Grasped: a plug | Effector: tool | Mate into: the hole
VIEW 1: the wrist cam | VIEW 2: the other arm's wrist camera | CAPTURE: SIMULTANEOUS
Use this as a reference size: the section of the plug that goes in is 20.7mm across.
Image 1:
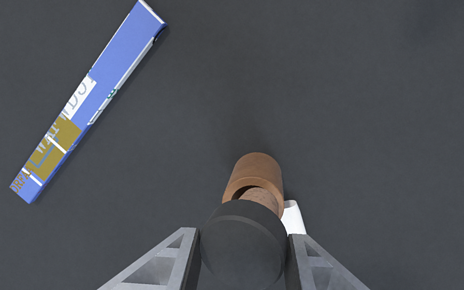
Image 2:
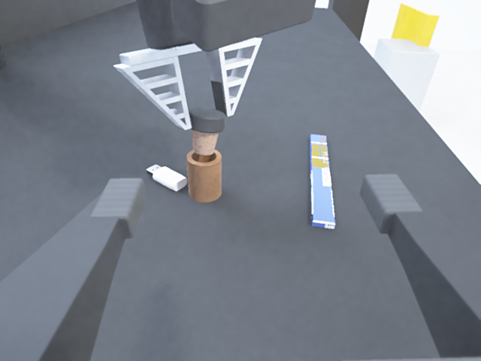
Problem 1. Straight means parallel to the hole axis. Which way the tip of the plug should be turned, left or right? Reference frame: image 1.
It should be turned to the left.
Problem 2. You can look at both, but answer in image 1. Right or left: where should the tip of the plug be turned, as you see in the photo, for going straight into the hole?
left
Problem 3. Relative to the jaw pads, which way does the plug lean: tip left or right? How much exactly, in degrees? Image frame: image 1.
14° right
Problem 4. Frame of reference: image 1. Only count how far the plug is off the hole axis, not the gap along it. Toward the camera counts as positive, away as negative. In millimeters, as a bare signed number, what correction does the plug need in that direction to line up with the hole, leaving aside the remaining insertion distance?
-5.8
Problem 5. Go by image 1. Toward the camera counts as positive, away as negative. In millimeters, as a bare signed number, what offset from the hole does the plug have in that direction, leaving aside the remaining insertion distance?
5.8
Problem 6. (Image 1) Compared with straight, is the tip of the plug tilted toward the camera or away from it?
The tip is tilted 4° toward the camera.
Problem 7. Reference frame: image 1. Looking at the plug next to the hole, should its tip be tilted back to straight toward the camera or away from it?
Its tip should be tilted back away from the camera.
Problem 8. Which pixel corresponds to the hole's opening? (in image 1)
x=252, y=206
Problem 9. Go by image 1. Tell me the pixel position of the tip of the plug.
x=259, y=204
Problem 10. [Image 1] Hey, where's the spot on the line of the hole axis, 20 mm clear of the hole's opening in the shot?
x=249, y=231
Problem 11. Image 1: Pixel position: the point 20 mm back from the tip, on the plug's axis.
x=247, y=233
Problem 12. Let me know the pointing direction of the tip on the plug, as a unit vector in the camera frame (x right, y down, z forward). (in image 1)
[0.31, -0.32, 0.90]
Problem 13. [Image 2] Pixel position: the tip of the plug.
x=203, y=151
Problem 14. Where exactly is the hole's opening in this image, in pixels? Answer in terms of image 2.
x=204, y=156
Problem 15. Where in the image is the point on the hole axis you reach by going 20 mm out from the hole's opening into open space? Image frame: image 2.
x=203, y=134
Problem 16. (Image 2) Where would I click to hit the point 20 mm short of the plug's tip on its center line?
x=205, y=127
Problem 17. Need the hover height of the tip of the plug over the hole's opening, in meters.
0.0085
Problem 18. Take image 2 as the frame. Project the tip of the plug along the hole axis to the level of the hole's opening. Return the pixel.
x=203, y=160
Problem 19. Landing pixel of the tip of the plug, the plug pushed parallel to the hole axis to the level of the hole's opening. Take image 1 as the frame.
x=260, y=195
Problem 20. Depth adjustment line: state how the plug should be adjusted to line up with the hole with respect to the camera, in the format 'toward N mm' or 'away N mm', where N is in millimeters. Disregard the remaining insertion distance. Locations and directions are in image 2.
away 6.5 mm
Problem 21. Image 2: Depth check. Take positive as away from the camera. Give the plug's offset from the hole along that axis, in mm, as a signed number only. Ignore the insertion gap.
-6.5
